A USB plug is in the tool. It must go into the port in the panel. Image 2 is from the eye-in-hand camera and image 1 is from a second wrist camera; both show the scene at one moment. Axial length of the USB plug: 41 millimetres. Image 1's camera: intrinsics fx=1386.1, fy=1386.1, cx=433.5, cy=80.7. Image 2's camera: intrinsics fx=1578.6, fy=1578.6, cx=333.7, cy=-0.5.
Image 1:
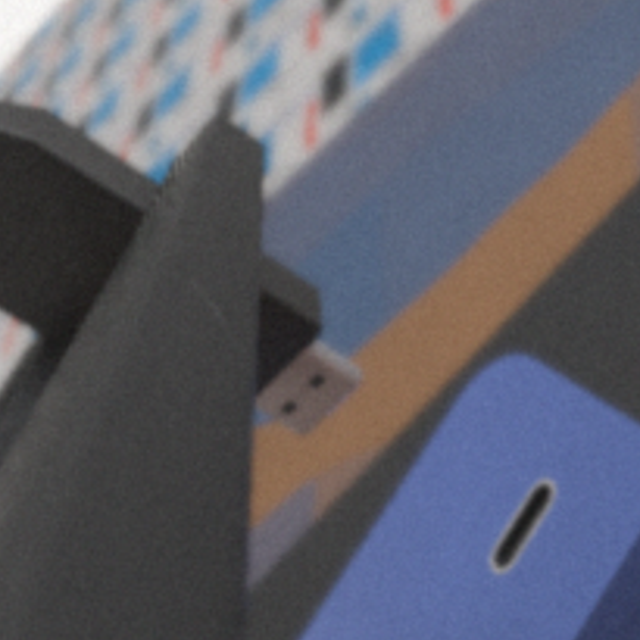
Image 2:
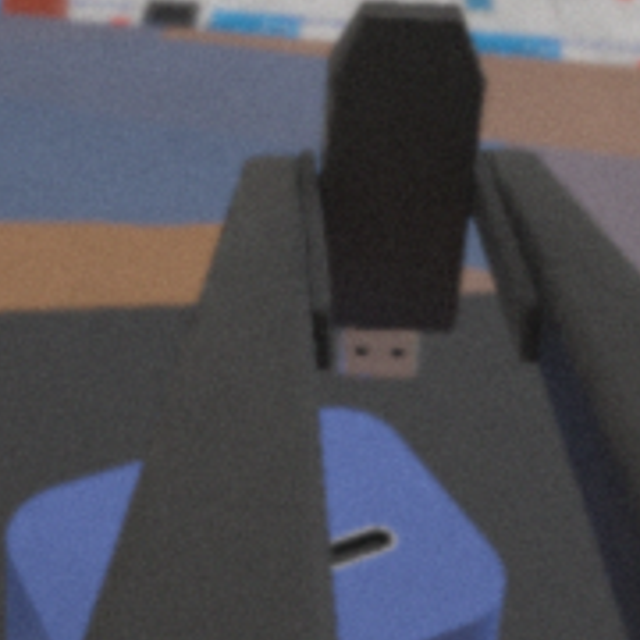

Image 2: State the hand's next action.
Roll the USB plug 26° counterclockwise, as seen from its tail end. Then push it straight in.
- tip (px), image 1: (331, 403)
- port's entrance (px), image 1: (523, 525)
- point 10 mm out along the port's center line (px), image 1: (445, 477)
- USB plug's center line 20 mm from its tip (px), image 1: (144, 286)
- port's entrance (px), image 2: (355, 547)
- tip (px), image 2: (376, 370)
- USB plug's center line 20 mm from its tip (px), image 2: (393, 204)
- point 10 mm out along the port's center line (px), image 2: (363, 475)
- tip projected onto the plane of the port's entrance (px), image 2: (357, 547)
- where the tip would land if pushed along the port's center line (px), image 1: (524, 525)
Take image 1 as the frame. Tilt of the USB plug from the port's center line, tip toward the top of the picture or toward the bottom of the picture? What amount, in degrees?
0°
